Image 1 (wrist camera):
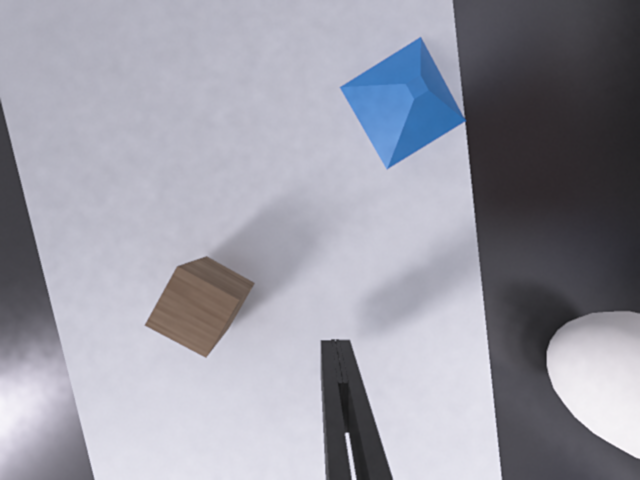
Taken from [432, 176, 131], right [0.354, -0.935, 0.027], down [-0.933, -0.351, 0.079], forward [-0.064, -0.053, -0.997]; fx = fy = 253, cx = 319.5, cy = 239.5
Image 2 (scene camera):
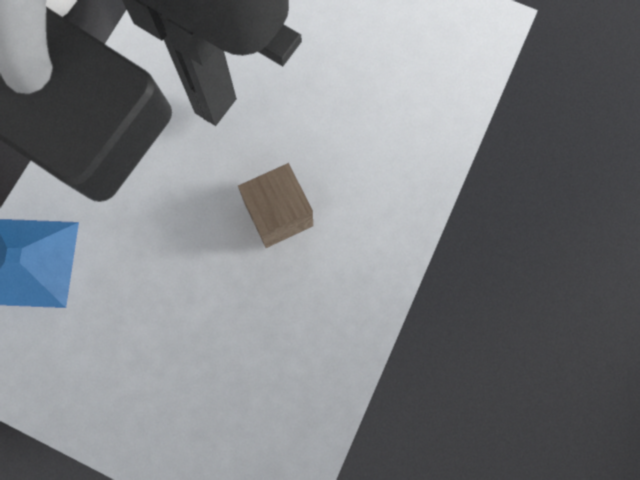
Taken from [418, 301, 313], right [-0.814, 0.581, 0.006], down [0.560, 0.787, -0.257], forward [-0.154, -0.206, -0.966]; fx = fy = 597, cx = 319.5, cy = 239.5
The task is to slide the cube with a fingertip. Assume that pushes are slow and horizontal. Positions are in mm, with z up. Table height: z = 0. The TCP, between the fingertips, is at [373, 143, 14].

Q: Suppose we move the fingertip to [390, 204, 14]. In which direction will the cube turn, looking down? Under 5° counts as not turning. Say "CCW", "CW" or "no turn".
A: CCW
